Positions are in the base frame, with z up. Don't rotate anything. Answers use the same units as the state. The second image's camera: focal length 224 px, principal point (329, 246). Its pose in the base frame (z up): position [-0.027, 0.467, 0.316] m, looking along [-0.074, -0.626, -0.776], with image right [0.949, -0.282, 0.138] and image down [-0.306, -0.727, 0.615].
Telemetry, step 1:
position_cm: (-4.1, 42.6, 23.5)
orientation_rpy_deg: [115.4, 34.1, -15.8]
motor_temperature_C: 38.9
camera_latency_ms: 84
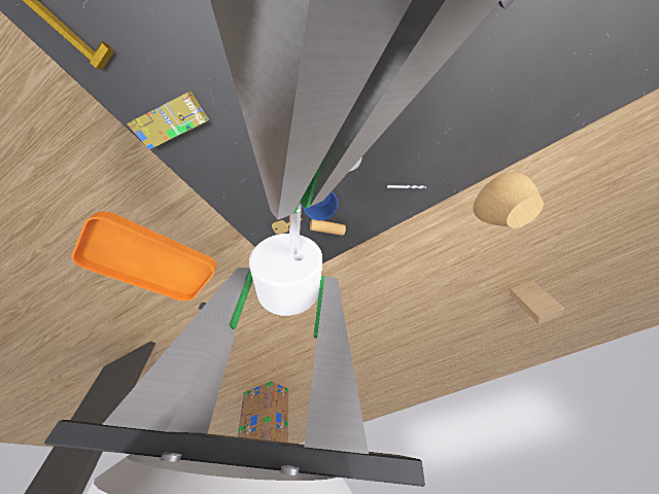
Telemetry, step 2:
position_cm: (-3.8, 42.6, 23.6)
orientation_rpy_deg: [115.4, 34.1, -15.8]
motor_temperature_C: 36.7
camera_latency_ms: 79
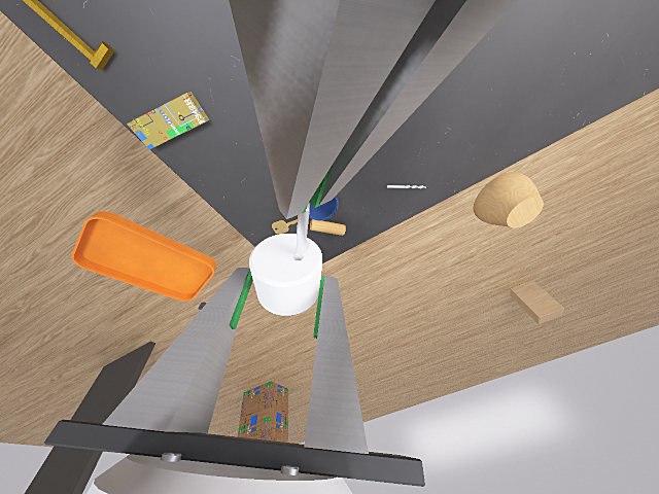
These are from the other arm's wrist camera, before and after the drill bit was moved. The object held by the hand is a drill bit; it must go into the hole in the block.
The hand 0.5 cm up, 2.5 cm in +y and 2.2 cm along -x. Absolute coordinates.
(-6.0, 45.1, 24.1)
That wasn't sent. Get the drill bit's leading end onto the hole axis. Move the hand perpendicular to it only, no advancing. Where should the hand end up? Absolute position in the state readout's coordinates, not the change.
(-3.9, 42.6, 23.8)
